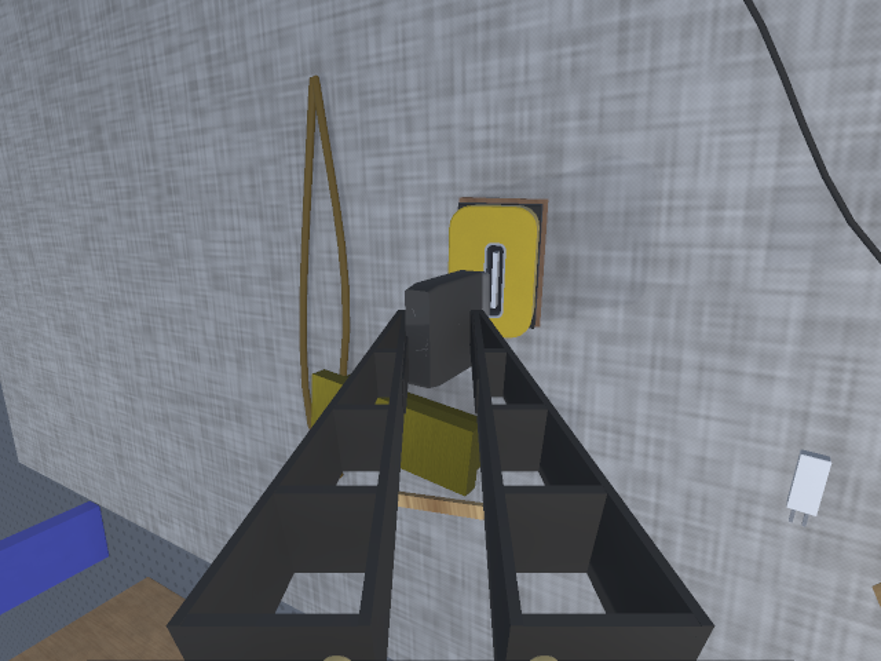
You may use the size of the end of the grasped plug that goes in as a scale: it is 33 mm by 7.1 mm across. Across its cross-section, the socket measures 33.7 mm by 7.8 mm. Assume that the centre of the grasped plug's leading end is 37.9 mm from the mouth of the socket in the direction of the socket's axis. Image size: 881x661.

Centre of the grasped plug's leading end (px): (481, 311)
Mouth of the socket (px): (493, 281)
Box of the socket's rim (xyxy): [484, 245, 503, 315]
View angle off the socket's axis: 12°
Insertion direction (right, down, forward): [0.23, -0.25, 0.94]
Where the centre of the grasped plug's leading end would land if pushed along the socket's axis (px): (493, 294)

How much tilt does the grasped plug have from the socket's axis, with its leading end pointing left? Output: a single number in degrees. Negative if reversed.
-19

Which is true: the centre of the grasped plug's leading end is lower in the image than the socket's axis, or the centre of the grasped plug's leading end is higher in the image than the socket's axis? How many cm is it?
0.6 cm lower

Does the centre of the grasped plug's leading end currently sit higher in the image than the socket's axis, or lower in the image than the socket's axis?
Lower
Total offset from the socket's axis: 0.6 cm
